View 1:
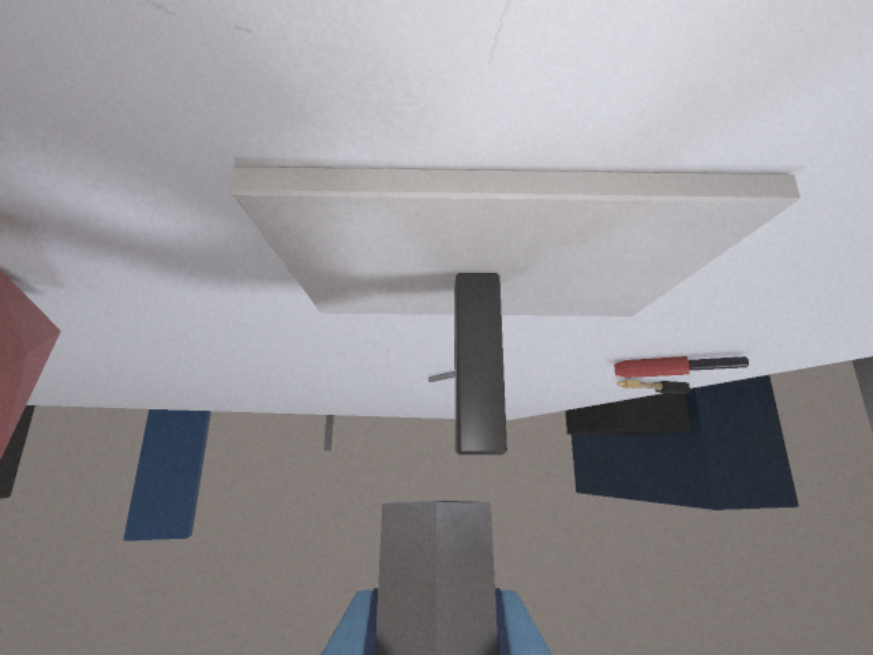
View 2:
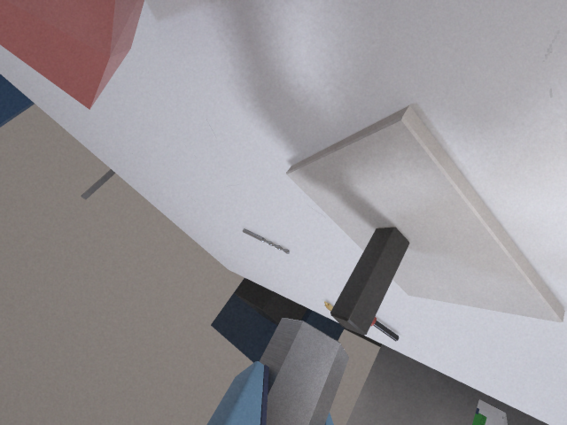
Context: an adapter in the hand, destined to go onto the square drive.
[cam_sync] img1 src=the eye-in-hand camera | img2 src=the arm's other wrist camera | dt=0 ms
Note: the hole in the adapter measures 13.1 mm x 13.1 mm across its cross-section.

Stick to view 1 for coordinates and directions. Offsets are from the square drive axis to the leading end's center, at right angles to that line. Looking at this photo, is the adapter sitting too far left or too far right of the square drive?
It's sitting too far left.
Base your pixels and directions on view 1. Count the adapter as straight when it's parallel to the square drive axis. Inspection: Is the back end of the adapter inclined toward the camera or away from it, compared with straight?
The back end is inclined 8° toward the camera.
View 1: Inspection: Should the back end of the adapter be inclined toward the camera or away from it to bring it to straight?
The back end should be inclined 8° away from the camera.
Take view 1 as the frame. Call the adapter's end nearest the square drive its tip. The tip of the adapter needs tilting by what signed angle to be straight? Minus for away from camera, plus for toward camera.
+8°
